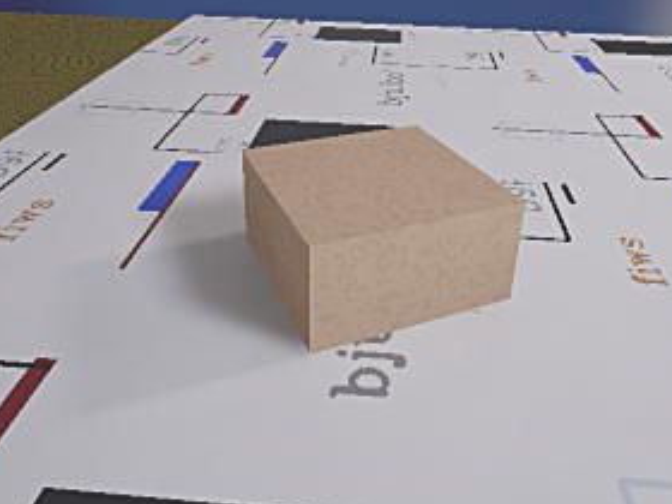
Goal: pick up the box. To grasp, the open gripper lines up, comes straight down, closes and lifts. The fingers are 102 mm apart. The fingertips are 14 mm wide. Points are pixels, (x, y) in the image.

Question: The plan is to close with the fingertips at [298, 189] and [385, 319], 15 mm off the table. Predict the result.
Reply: It's held firmly, and lifts cleanly.
